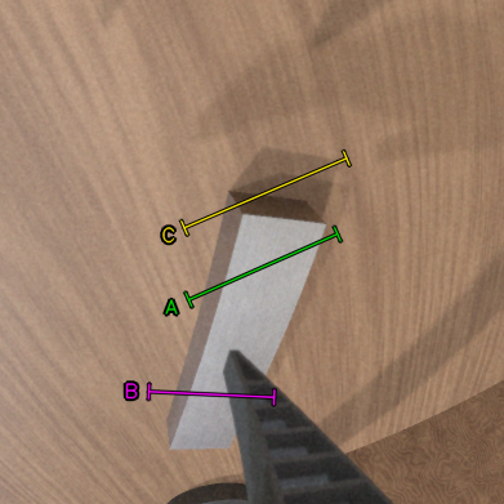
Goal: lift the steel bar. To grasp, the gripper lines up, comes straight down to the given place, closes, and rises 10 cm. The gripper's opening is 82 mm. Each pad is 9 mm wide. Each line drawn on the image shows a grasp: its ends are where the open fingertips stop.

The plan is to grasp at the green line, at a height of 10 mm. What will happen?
It swings in the fingers, since they grip too far from its center of mass.
